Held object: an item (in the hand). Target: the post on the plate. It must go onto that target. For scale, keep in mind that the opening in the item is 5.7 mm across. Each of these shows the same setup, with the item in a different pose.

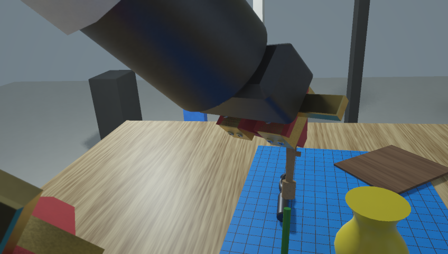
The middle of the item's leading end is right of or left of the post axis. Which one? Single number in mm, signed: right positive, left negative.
0
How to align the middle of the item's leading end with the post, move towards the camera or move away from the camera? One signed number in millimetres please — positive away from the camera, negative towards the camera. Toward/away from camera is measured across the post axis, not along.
0

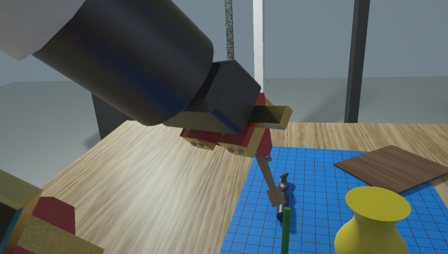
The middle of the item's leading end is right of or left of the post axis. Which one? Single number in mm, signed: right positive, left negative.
-6
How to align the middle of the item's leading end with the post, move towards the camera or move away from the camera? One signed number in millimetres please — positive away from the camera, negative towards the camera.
8

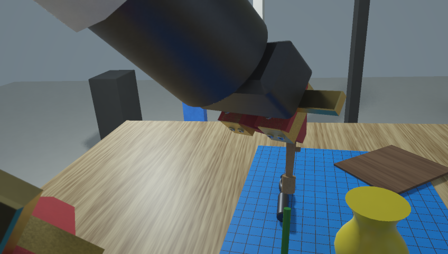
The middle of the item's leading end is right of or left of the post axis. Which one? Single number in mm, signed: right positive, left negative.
0
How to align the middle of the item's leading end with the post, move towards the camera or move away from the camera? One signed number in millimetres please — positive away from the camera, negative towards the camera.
-6

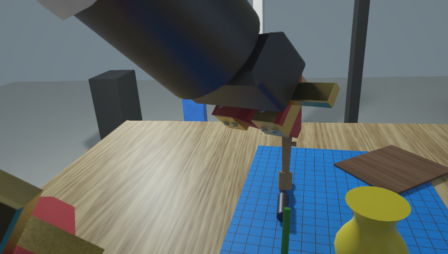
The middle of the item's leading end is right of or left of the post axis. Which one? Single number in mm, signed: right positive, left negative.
-3
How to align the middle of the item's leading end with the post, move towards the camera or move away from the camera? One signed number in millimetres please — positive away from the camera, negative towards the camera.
1

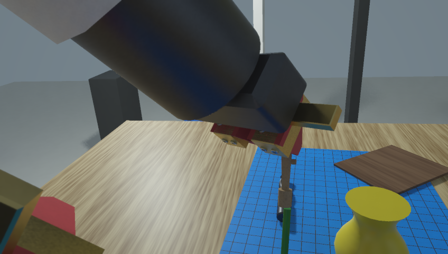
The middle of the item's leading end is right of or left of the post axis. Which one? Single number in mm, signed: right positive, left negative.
-2
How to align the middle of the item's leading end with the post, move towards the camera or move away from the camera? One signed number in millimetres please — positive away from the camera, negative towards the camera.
3

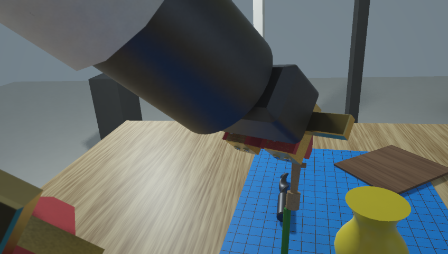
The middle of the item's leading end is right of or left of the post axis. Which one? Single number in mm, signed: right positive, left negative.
3

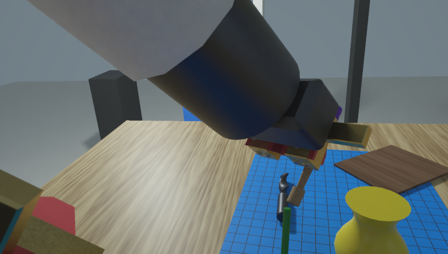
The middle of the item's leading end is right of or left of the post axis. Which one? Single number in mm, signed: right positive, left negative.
3
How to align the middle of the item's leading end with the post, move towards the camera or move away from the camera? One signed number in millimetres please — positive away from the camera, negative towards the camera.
-3
